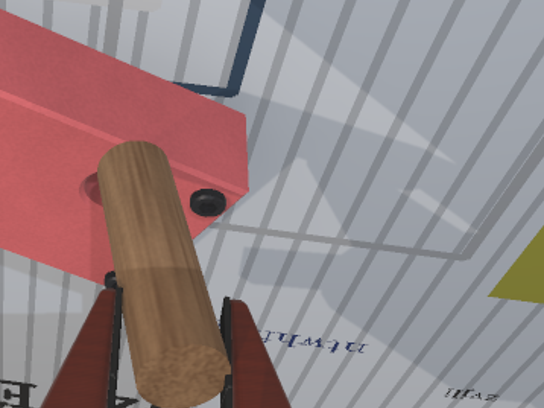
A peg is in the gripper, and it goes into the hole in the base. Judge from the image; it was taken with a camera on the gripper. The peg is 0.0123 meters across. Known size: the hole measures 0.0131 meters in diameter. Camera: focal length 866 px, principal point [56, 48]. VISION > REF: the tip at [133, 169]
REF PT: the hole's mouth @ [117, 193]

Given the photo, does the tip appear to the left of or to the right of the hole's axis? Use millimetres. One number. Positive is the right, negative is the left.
+2.4

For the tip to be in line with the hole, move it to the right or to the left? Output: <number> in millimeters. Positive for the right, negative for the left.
-2.4
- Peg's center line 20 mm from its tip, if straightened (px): [125, 274]

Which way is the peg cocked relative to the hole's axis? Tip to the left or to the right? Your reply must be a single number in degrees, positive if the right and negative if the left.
-11.3

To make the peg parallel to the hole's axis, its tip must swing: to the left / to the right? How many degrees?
11.3° right

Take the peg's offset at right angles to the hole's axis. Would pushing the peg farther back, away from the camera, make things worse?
No

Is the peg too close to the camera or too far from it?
Too close
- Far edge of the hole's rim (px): [116, 213]
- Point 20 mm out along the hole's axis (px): [109, 286]
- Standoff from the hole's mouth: 8.7 mm
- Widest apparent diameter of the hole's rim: 68 px
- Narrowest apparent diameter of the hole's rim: 41 px
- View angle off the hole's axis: 54.0°
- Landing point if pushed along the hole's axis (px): [136, 130]
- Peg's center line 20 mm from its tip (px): [153, 254]

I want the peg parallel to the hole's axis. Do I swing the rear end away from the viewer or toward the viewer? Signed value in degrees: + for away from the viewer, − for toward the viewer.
+14.2
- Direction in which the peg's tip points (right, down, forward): [-0.08, -0.51, 0.86]
